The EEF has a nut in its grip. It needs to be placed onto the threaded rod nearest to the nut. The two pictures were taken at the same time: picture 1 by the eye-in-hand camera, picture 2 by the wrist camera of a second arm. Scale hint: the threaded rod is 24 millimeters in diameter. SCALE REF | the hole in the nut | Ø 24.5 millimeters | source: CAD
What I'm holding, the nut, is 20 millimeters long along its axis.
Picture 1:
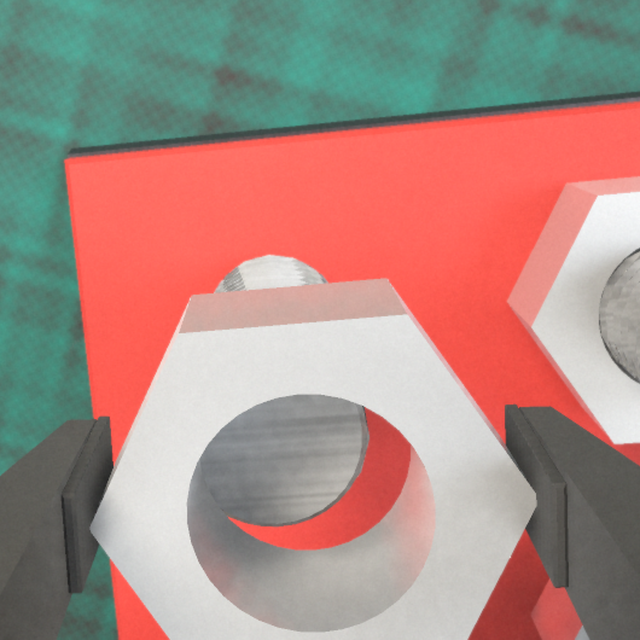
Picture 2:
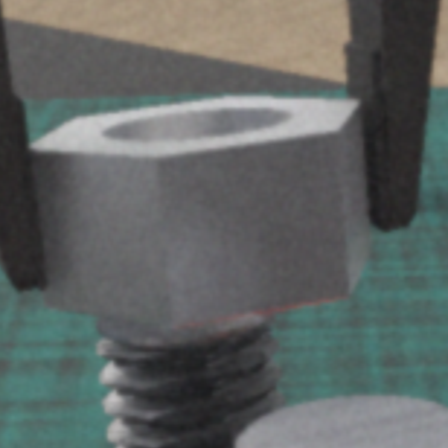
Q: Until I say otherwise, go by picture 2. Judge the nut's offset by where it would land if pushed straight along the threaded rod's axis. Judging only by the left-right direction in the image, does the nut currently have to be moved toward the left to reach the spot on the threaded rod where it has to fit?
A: Yes
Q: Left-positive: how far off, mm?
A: -4.0 mm
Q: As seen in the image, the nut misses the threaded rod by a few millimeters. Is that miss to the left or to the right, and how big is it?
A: To the right, 4.0 mm
